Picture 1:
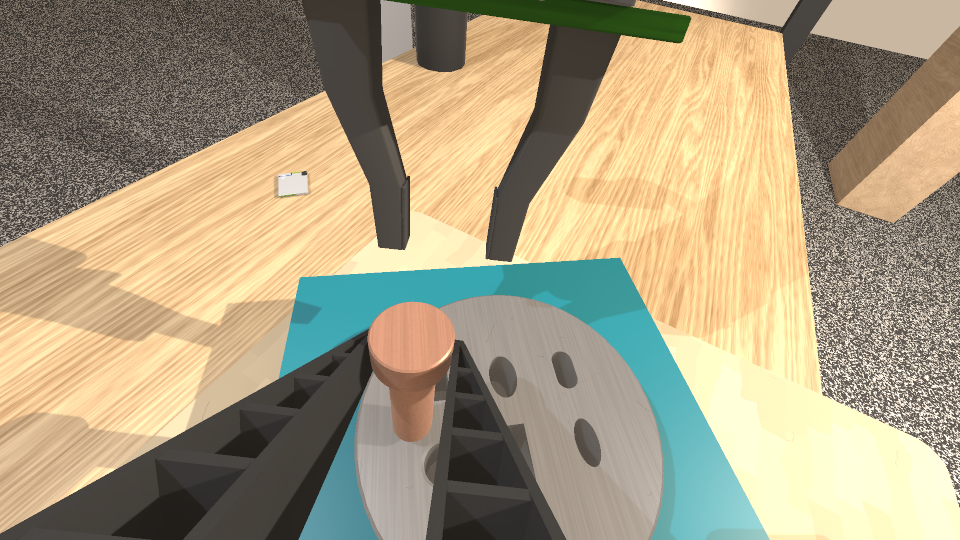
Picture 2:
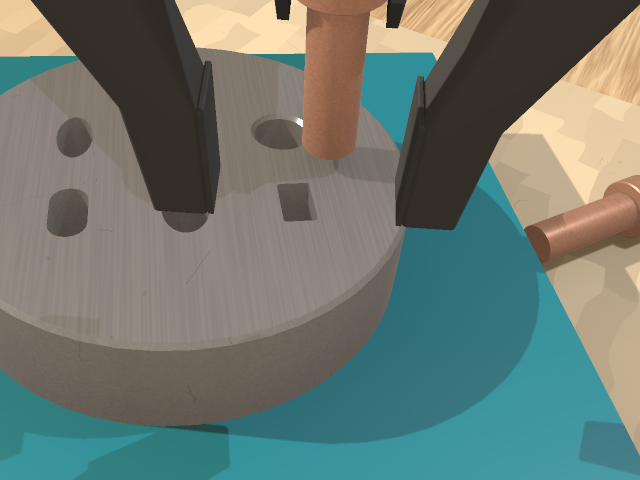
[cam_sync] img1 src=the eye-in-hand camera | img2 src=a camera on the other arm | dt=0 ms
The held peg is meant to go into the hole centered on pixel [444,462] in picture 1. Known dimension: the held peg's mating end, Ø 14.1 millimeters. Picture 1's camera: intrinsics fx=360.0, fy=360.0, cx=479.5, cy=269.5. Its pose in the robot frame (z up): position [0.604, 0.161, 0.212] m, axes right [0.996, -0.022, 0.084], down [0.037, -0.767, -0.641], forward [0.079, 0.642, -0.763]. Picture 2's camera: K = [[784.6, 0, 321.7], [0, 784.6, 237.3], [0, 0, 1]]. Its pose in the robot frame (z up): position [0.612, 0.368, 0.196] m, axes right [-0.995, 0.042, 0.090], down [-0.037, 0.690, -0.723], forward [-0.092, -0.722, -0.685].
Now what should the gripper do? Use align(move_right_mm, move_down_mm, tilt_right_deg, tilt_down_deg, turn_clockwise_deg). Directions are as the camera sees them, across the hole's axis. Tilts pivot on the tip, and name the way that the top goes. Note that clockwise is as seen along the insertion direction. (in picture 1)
align(12.4, 11.9, -3, 5, 0)

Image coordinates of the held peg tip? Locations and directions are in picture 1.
[412, 421]

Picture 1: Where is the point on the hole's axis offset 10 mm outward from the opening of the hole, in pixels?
[444, 456]

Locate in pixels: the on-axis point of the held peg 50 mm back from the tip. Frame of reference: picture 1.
[412, 344]

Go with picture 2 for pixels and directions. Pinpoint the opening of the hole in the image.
[281, 131]

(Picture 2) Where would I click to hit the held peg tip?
[329, 141]

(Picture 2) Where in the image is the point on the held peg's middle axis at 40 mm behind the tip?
[338, 6]

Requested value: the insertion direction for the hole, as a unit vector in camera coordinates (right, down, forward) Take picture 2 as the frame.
[-0.09, 0.72, 0.69]

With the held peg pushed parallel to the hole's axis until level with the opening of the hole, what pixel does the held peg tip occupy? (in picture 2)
[326, 160]

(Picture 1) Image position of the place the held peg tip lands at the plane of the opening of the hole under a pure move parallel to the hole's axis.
[413, 427]

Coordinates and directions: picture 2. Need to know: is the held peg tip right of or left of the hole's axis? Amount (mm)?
right, 13 mm

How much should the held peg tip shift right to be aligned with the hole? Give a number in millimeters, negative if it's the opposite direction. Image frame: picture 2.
-13
